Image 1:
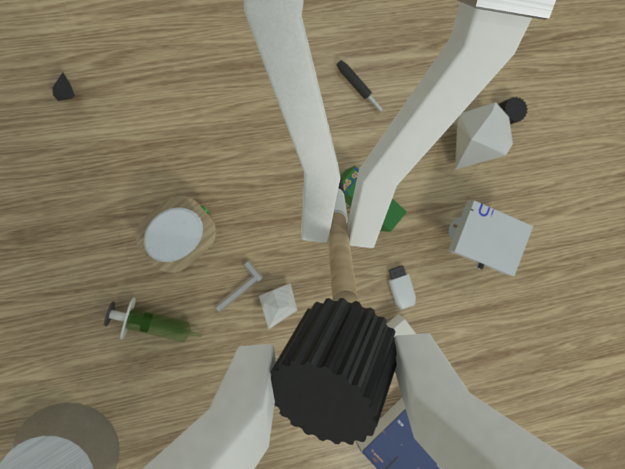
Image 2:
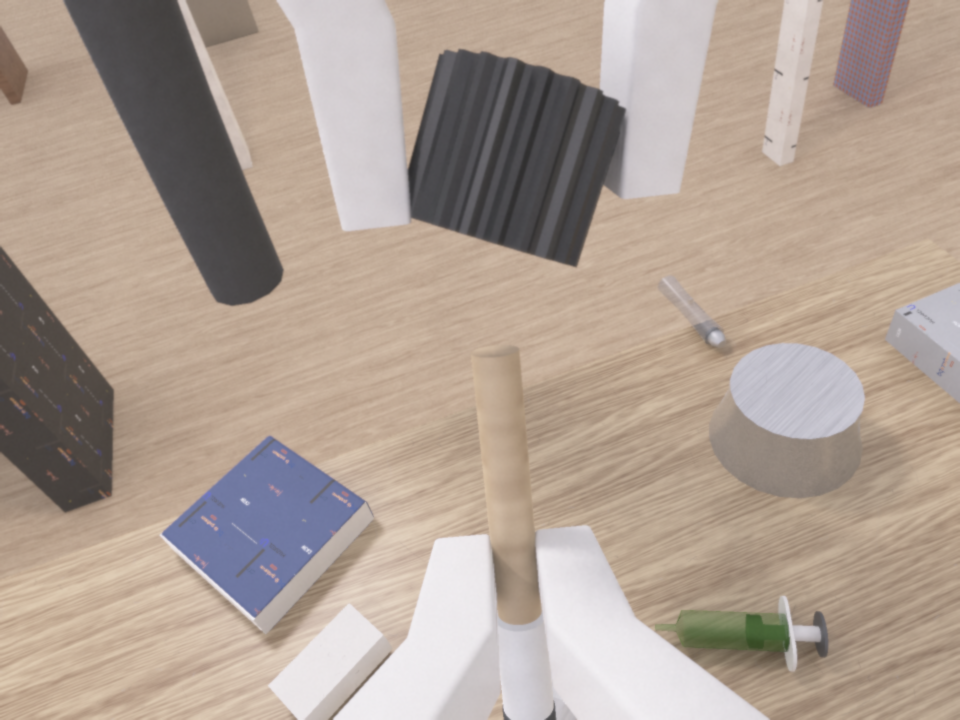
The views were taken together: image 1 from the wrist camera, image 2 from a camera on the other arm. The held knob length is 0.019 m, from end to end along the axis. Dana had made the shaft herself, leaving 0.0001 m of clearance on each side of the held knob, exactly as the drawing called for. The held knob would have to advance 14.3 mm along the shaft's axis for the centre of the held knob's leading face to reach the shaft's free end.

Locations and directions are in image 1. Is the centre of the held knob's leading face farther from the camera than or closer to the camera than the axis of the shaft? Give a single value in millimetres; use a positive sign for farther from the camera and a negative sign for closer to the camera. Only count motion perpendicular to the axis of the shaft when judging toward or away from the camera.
-1.2
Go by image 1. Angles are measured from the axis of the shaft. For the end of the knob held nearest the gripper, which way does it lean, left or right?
left
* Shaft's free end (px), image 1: (345, 300)
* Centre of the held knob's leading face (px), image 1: (349, 338)
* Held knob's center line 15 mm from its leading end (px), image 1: (326, 390)
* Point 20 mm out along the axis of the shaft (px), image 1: (352, 361)
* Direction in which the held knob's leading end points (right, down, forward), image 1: [0.37, -0.52, 0.77]
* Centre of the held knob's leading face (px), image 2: (486, 240)
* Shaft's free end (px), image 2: (495, 351)
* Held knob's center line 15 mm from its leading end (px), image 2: (523, 116)
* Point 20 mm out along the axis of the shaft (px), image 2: (480, 191)
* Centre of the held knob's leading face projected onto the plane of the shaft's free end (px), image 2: (497, 353)
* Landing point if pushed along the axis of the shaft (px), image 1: (344, 296)
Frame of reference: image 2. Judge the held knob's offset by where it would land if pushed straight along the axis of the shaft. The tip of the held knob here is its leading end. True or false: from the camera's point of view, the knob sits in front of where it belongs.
True
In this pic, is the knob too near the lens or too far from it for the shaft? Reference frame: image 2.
Too near
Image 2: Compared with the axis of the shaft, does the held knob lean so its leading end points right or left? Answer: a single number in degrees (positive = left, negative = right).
22.2
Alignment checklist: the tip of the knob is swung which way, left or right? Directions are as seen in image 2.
left
